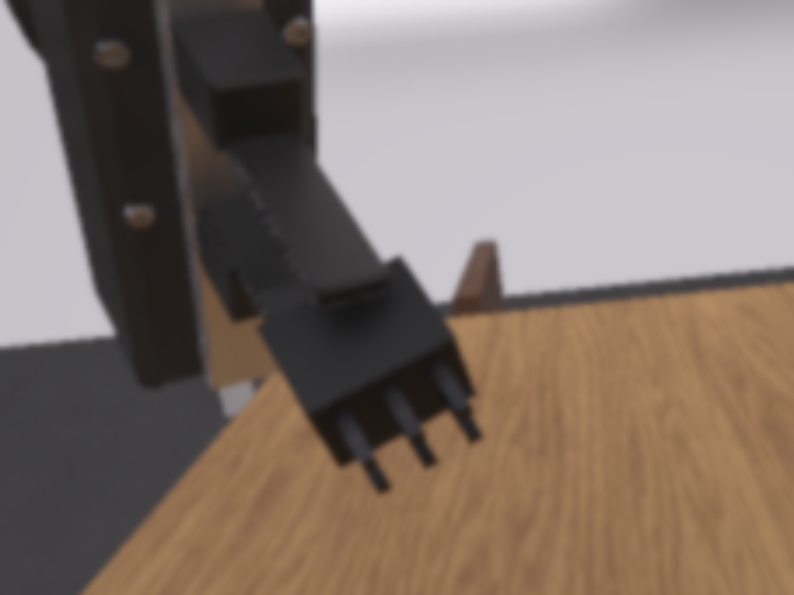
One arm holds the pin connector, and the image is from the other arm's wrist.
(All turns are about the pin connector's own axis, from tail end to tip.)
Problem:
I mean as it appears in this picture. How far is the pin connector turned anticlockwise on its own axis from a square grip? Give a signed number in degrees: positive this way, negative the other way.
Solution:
19
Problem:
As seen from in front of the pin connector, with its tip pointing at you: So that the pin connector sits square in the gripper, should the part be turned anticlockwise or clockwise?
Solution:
Clockwise
